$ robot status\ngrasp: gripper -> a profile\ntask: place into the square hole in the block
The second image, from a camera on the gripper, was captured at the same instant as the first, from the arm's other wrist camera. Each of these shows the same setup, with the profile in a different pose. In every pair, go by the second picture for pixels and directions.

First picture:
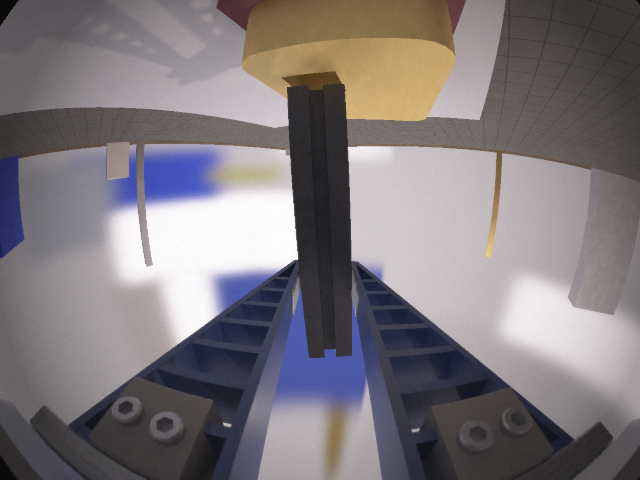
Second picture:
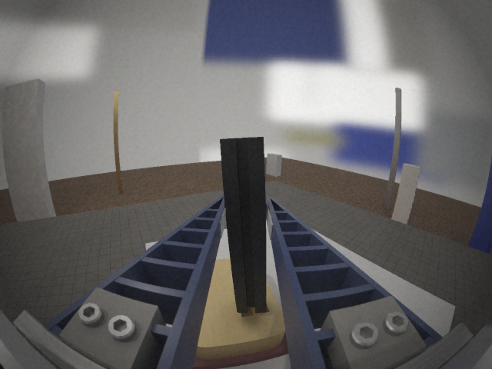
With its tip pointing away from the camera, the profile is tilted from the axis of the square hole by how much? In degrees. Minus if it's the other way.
-1.8
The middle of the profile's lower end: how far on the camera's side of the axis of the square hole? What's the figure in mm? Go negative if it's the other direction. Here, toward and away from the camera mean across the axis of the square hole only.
+2
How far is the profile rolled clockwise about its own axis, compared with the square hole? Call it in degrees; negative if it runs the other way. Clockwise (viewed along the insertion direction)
+16.7
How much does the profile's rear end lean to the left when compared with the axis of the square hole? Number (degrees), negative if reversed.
+4.5
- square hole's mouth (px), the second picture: (252, 304)

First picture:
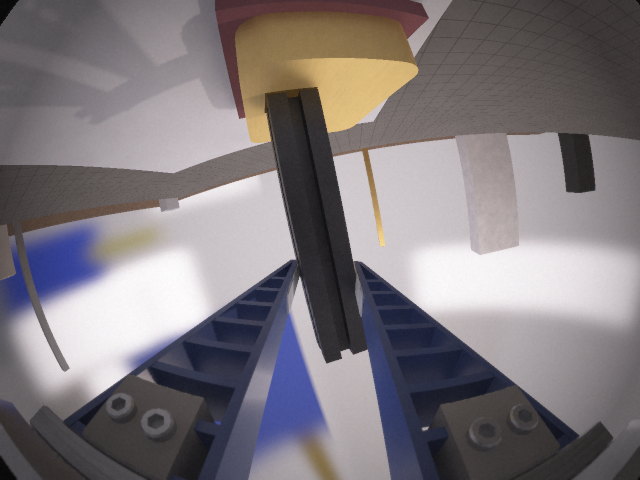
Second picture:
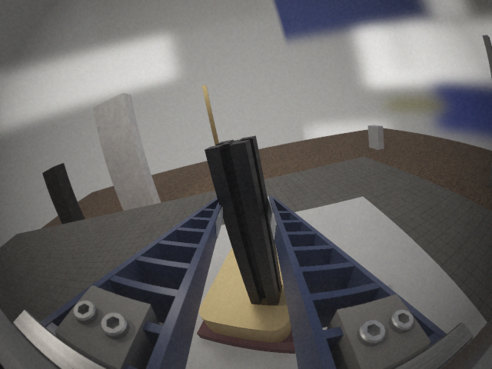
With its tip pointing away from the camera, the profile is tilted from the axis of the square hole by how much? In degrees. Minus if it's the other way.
+0.2
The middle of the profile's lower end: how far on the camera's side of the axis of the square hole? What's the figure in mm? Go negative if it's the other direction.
0
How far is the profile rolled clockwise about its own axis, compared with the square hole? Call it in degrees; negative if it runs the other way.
0.0
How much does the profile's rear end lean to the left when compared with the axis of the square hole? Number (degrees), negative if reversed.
0.0
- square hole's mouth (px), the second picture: (267, 294)

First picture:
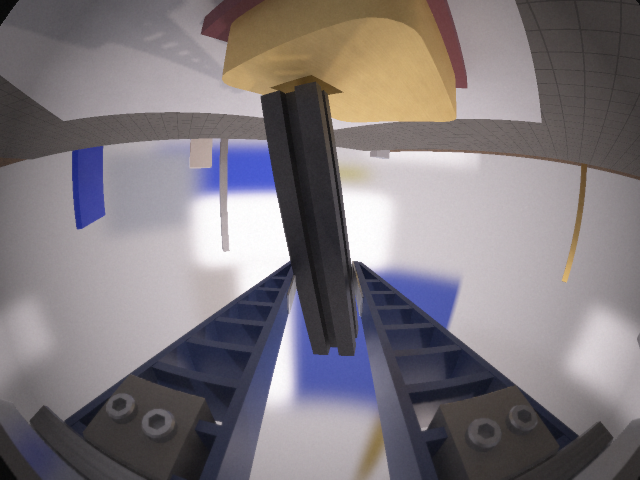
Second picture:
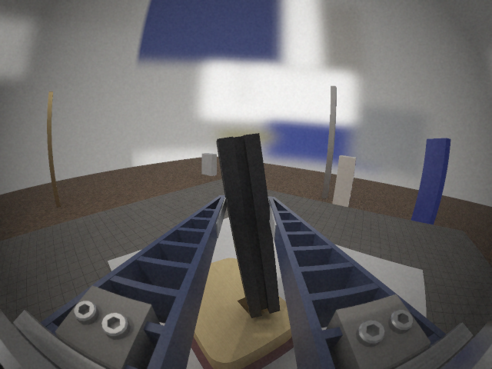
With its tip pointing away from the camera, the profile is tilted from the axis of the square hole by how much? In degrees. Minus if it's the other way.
-3.1
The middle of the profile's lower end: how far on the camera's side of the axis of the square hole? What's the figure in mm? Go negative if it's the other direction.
+4
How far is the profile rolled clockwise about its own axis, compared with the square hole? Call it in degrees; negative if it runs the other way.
+23.2
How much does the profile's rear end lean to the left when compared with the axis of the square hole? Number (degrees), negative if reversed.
+11.3
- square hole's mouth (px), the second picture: (256, 303)

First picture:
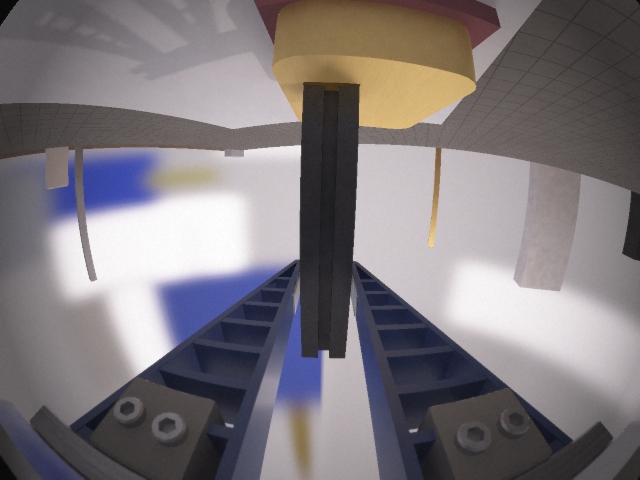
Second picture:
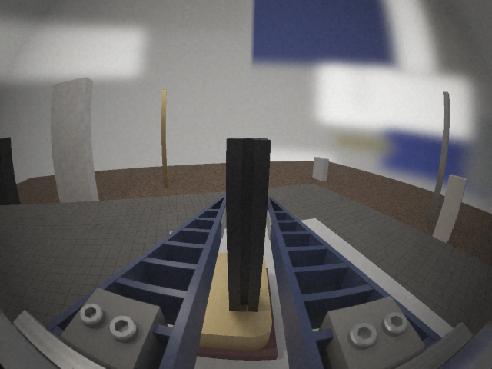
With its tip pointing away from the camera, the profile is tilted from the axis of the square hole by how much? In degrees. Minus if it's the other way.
0.0
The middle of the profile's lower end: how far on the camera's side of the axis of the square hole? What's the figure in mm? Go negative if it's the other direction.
0
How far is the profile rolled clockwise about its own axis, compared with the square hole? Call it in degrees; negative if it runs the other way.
0.0
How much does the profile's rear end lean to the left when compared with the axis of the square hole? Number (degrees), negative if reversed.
0.0
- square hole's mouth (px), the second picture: (243, 301)
